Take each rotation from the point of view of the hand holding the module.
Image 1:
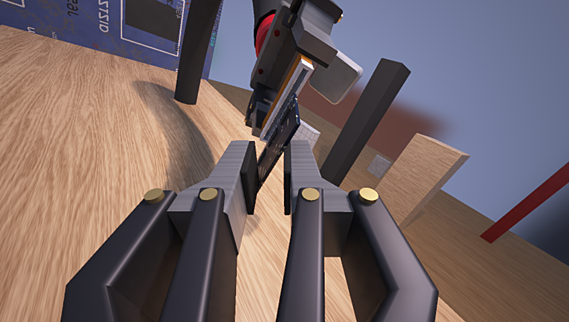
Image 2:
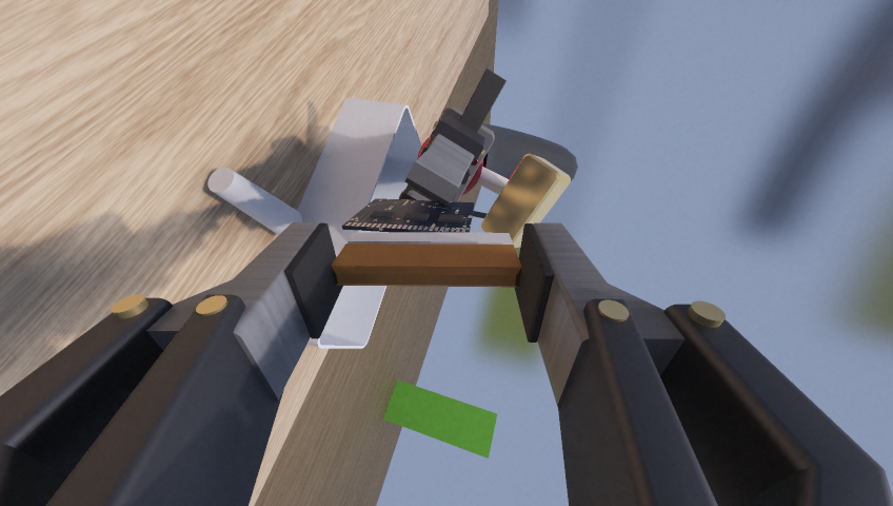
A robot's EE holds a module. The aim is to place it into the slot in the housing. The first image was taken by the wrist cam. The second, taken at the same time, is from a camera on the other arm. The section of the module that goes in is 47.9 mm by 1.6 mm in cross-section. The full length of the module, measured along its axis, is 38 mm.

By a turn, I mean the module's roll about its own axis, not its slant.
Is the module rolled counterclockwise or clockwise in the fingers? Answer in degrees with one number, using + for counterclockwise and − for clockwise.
-29
